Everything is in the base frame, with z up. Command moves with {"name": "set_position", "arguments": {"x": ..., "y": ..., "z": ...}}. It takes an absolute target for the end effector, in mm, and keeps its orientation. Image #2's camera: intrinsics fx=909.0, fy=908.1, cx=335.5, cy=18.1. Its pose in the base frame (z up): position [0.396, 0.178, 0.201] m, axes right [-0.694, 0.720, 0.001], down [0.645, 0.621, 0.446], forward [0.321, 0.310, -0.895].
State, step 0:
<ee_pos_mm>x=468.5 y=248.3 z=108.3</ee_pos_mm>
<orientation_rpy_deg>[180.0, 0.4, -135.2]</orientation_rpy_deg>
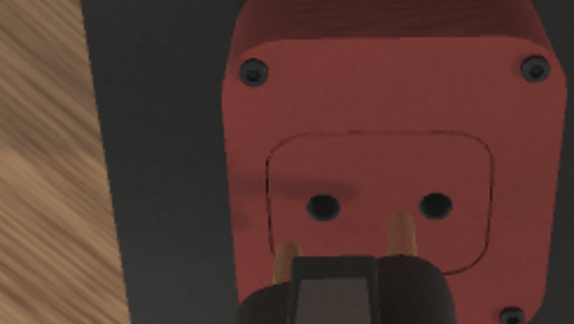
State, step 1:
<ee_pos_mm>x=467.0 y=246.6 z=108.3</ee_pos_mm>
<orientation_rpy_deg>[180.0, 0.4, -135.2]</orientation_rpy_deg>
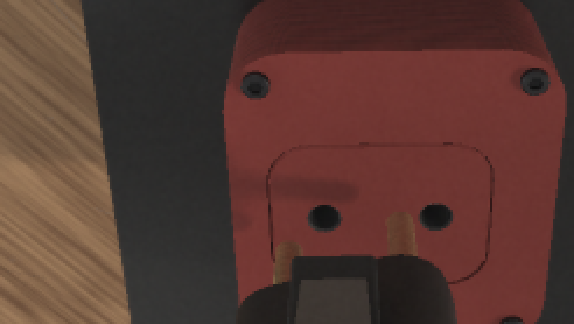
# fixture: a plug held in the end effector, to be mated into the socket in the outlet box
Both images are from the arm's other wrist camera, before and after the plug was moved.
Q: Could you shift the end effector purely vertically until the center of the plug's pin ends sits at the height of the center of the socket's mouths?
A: {"name": "set_position", "arguments": {"x": 467.0, "y": 246.6, "z": 102.1}}
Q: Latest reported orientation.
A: [180.0, 0.4, -135.2]
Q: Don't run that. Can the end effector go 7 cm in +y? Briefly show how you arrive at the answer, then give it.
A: Now at x=467.0 y=246.6 z=108.3
Move by x=0.0 y=70.0 z=0.0
x: 467.0 + 0.0 = 467.0
y: 246.6 + 70.0 = 316.6
z: 108.3 + 0.0 = 108.3
So: {"name": "set_position", "arguments": {"x": 467.0, "y": 316.6, "z": 108.3}}
